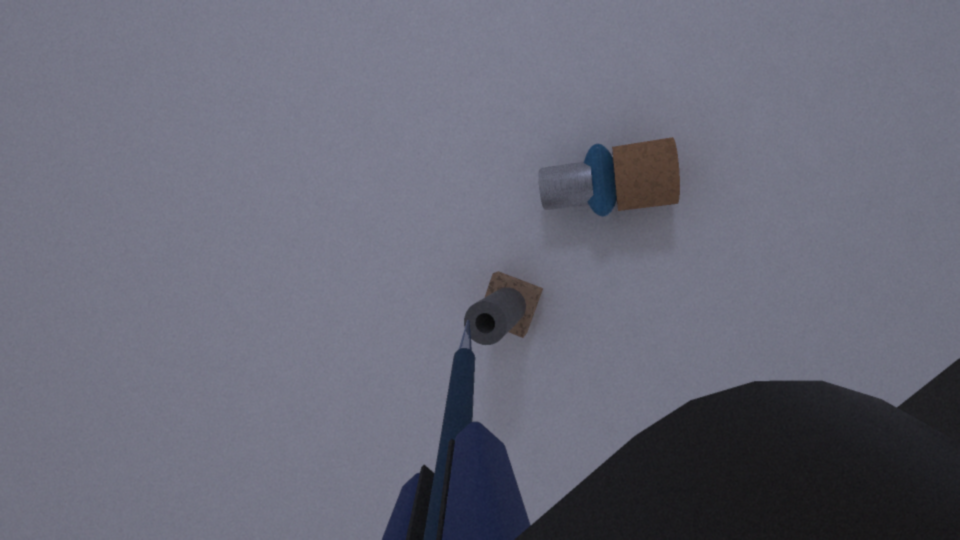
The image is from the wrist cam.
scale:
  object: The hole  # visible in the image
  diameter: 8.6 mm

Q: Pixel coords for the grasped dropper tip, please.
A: (468, 320)
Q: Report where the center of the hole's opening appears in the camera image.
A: (485, 323)
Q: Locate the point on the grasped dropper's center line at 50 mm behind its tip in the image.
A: (462, 376)
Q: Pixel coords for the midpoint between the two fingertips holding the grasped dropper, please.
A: (453, 467)
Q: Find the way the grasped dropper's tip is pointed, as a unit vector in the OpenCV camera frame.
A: [0.00, -0.20, 0.98]
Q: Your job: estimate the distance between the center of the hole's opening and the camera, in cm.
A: 19.0 cm
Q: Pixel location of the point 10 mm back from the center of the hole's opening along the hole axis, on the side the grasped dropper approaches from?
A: (478, 328)
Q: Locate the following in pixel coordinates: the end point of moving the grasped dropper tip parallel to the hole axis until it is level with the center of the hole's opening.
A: (477, 314)
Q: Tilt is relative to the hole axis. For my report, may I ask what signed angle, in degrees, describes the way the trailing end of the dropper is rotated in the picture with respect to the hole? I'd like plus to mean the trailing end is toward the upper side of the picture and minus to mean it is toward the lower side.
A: -6°
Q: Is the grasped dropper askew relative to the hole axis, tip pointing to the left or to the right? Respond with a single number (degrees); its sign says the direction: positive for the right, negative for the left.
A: -16
